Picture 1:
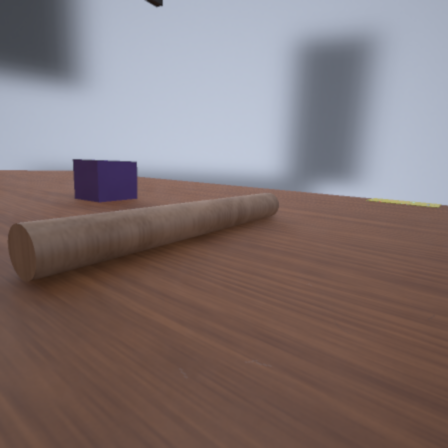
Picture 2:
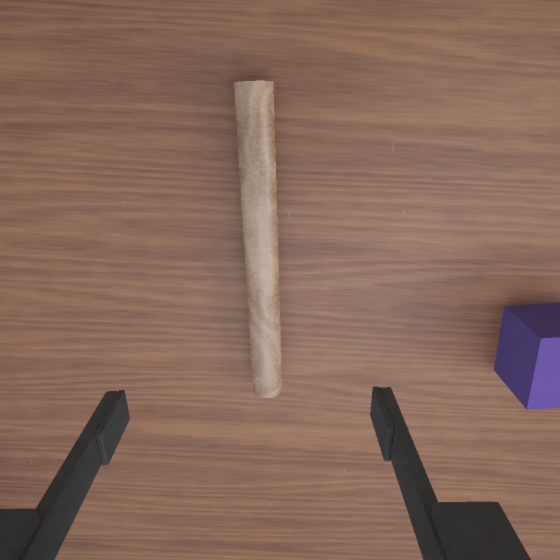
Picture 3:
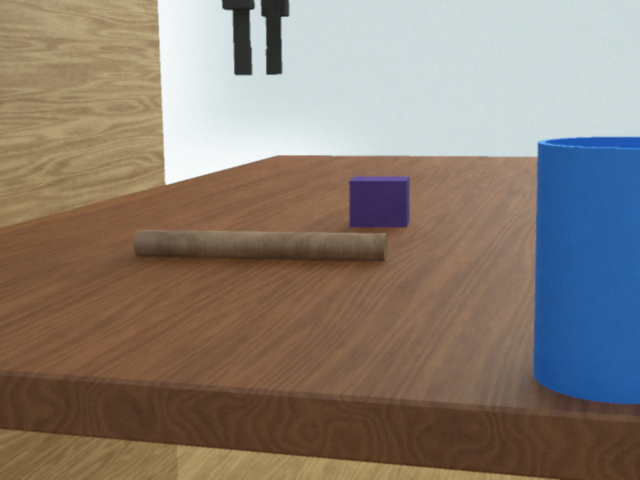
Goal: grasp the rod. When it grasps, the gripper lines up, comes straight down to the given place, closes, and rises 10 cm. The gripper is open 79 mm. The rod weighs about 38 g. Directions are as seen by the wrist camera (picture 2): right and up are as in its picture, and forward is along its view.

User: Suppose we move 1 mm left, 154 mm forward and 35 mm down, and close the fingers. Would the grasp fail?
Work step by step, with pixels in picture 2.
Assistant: Open fingertips: (208, 387) and (321, 385)
Their height above the table: 9 mm
Way in: clear.
The fingers overlap it by 12 mm from their tips.
Width at the pads: 19 mm
Once gripped, the pads press on it head-on.
Weight: about 38 g
Center of mass: (261, 258), 95 mm horizontally from the middle of where it's gripped
The pads can hold that.
Answer: No.

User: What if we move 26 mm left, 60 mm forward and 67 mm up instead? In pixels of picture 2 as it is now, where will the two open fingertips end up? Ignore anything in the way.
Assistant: (121, 223) and (288, 221)

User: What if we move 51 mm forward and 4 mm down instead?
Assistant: (170, 378) and (345, 375)

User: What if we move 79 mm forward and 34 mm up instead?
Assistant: (184, 291) and (336, 289)

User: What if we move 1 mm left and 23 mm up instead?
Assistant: (124, 333) and (367, 329)

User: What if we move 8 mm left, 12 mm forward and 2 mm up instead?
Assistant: (117, 388) and (341, 385)

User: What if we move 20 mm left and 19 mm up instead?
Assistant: (66, 344) and (309, 341)

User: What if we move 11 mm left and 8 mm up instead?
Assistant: (94, 379) and (338, 375)
